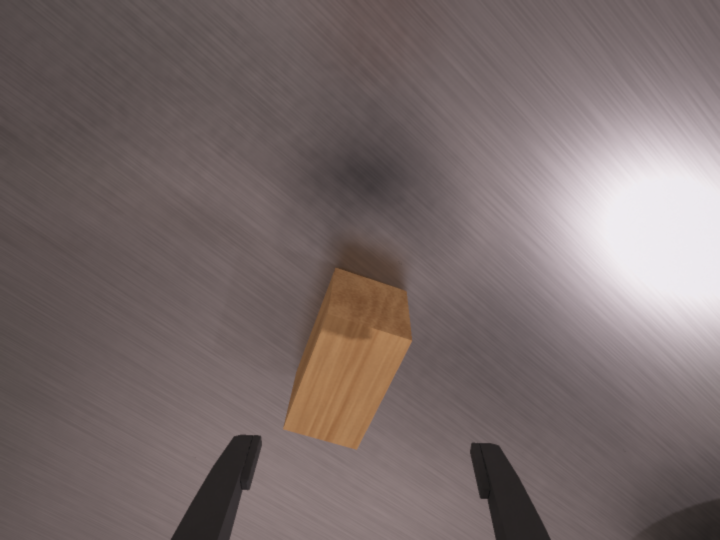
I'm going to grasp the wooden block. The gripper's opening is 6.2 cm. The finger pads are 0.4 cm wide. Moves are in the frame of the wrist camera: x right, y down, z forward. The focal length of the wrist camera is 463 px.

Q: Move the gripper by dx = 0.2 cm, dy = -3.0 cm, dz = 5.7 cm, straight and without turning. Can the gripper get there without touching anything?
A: Yes.

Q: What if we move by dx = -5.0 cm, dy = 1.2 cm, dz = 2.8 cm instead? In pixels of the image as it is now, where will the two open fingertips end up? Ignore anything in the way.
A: [137, 444] and [310, 450]

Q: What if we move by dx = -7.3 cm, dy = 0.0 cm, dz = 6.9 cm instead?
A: [132, 382] and [270, 387]

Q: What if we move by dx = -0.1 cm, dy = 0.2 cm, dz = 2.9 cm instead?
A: [275, 415] and [447, 420]

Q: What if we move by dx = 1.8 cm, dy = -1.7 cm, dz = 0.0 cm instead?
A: [321, 383] and [530, 389]
